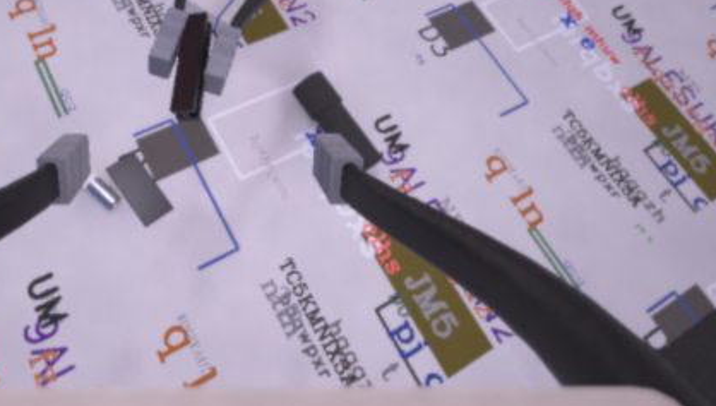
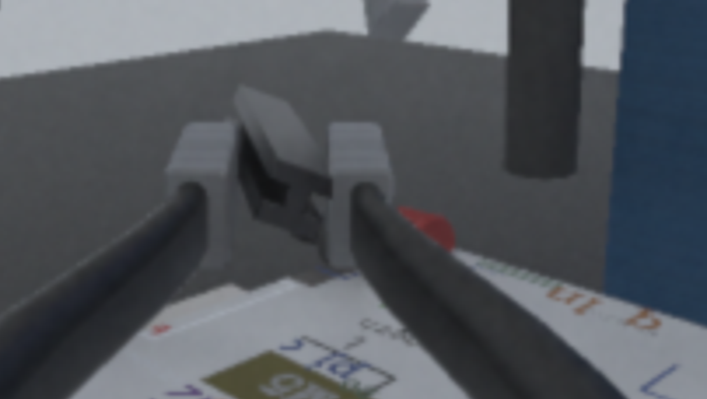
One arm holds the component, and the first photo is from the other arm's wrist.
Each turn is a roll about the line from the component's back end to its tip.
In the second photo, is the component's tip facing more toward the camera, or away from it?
away

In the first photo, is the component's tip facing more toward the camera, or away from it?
toward

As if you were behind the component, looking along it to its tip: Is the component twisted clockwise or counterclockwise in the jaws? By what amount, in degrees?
clockwise, 23°
